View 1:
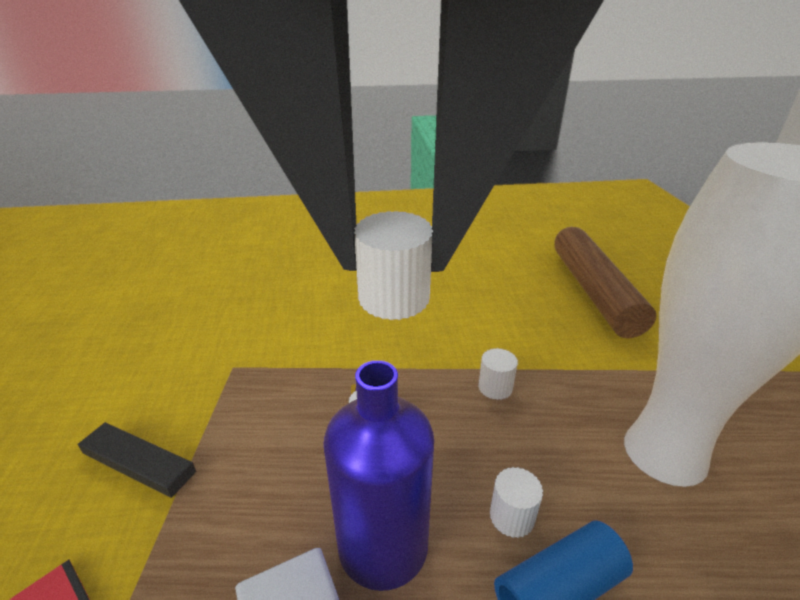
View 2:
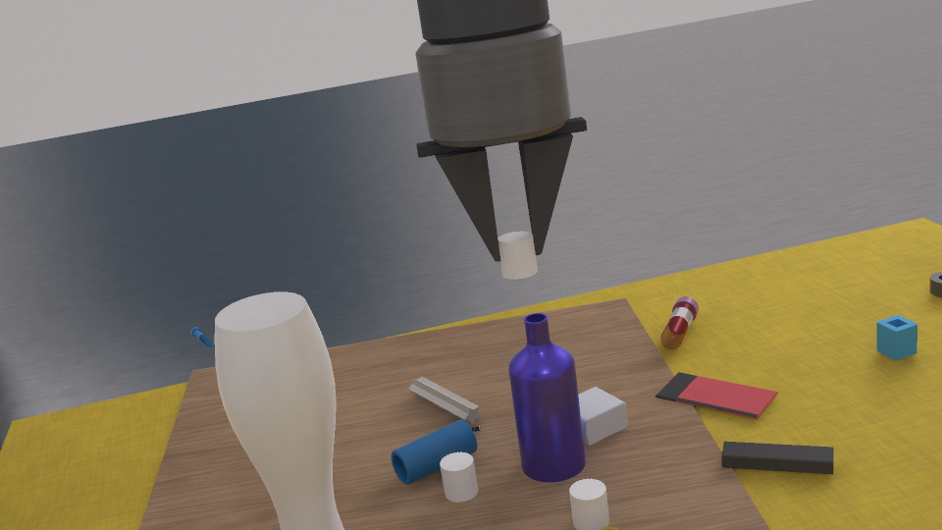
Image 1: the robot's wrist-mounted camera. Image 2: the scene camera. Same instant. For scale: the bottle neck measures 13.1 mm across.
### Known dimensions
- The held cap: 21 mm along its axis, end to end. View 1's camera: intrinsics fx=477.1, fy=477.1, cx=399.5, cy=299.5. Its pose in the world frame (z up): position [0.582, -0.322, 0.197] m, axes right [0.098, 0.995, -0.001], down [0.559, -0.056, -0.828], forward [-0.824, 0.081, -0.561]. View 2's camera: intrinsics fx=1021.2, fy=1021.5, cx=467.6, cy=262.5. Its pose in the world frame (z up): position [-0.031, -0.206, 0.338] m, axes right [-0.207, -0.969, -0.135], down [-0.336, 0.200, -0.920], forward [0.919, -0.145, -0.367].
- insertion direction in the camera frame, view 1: [0.00, 0.83, 0.56]
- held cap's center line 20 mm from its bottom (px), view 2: [515, 238]
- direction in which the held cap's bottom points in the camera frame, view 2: [0.15, 0.94, 0.30]
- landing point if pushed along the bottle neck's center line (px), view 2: [525, 320]
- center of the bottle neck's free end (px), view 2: [535, 318]

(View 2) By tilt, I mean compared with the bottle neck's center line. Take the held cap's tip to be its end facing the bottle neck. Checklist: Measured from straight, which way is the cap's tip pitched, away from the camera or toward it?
The tip is pitched 4° toward the camera.
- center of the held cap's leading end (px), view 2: [520, 273]
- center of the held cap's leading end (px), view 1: [394, 296]
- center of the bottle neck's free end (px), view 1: [376, 374]

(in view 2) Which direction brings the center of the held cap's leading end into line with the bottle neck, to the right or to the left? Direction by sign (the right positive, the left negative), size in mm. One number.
5.5

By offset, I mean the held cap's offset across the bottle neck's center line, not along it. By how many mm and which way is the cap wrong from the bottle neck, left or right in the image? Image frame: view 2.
5.5 mm left
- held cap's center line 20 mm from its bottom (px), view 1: [393, 233]
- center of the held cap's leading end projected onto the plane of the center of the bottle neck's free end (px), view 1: [394, 373]

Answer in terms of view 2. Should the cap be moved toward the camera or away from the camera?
away from the camera

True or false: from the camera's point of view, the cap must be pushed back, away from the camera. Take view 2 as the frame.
True
